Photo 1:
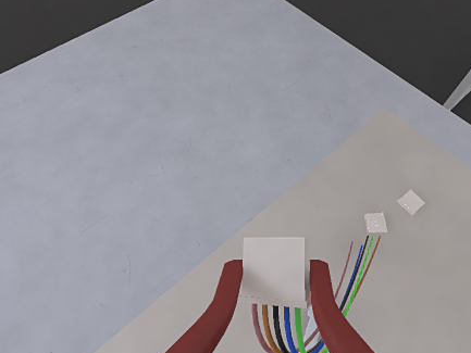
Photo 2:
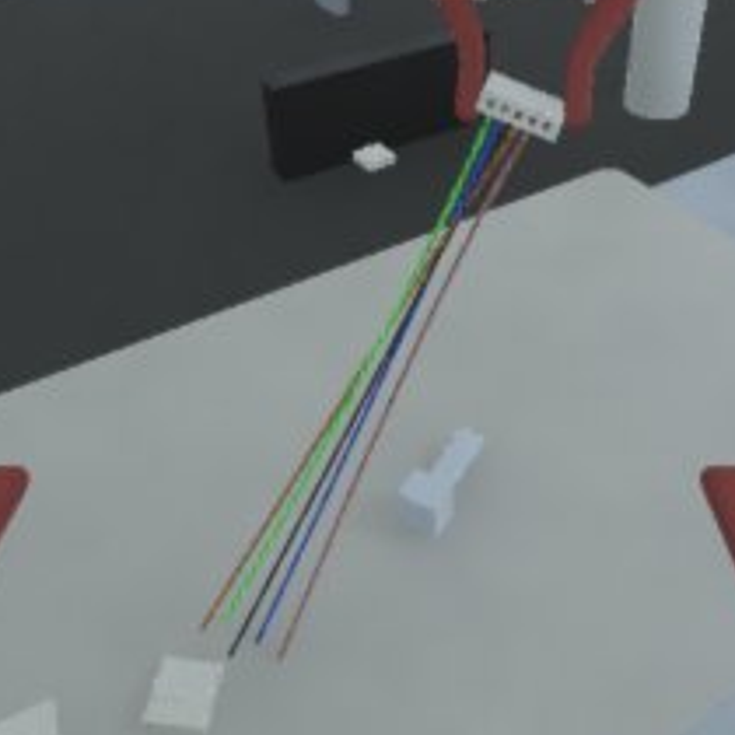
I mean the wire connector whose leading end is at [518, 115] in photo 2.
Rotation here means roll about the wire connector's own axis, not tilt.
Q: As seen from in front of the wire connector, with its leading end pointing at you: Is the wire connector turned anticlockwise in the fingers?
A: no
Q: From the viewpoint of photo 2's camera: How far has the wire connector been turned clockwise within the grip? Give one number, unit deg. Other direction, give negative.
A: 19
